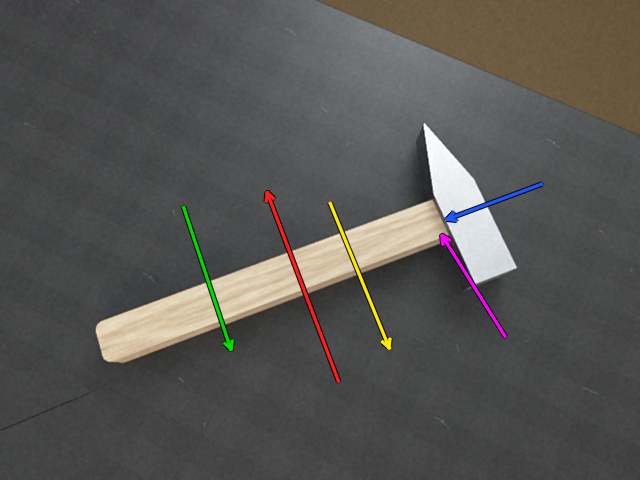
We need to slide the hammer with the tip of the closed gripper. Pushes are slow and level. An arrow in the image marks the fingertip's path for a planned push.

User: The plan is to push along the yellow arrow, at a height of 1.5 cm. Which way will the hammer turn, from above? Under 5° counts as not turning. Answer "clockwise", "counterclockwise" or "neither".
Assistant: counterclockwise
